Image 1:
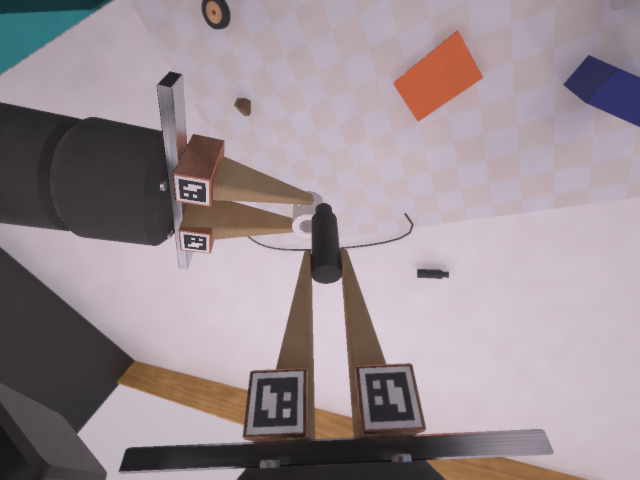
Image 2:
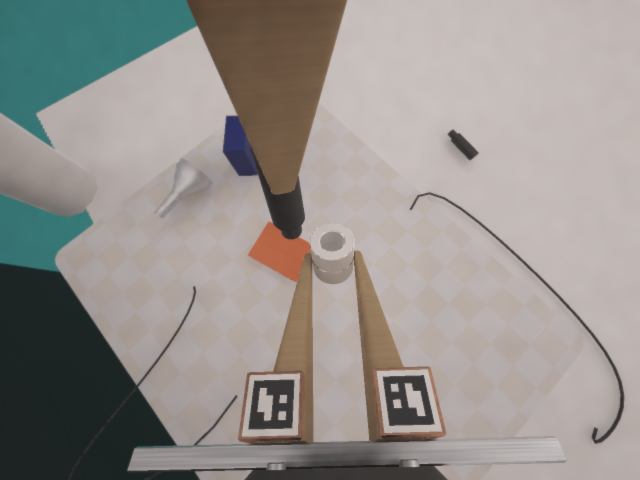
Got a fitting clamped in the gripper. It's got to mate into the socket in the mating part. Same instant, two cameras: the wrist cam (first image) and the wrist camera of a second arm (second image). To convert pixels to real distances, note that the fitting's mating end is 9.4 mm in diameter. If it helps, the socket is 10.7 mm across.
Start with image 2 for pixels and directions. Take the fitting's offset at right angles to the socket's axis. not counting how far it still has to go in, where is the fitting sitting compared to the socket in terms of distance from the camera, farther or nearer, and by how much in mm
farther, 6 mm
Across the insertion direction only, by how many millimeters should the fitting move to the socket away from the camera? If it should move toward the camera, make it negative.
-6 mm
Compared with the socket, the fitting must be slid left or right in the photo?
Right
